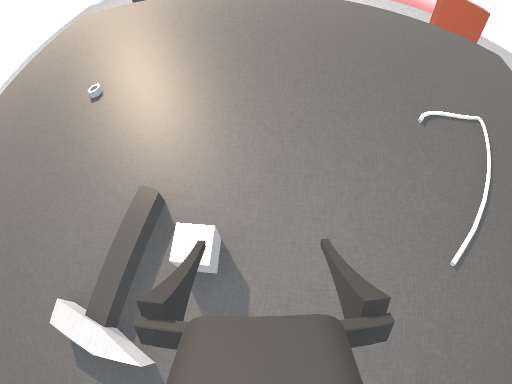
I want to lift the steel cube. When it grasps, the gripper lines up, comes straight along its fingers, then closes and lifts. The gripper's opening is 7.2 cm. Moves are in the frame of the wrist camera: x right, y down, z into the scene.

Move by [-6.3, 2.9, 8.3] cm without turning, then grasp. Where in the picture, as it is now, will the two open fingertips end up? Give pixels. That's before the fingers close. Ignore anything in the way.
[161, 253] and [232, 255]

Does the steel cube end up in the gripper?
Yes
